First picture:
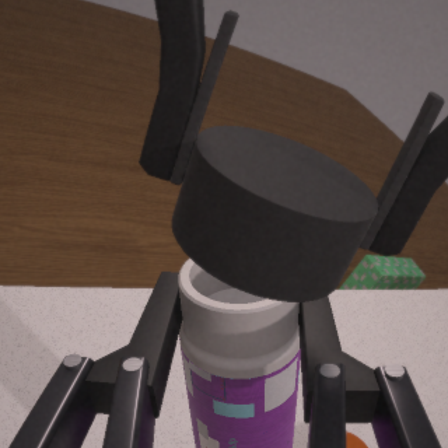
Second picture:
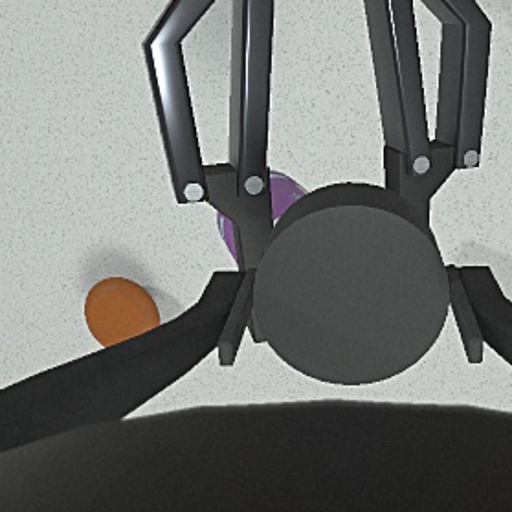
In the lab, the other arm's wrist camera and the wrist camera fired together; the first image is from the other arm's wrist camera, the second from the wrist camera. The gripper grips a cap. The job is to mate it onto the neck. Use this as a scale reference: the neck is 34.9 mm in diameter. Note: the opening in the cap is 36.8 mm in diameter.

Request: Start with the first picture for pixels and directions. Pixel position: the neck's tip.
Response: (239, 272)

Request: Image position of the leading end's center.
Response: (258, 243)

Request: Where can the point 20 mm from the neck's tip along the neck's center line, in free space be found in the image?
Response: (238, 209)

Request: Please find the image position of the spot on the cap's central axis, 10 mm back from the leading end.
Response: (274, 205)

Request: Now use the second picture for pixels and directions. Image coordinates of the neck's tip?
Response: (347, 311)

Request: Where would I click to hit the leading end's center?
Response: (351, 266)

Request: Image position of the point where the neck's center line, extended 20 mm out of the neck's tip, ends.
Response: (374, 341)

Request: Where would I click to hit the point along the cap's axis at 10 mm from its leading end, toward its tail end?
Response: (351, 283)

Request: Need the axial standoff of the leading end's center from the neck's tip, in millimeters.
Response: 22.4

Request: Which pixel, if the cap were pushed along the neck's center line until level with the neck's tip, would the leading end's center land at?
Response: (322, 240)

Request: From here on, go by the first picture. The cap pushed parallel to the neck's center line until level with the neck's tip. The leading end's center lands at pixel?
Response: (257, 321)

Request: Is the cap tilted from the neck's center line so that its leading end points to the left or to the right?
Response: Left

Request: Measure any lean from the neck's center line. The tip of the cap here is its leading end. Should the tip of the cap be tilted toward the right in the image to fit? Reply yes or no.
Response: yes

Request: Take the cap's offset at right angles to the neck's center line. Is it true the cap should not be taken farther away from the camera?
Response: No

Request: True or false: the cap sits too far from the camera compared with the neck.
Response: False

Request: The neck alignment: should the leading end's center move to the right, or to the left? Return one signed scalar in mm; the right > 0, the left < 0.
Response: -4.7

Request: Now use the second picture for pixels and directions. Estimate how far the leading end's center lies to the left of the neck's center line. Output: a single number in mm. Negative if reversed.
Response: 7.2

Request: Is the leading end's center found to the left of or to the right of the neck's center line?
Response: Left
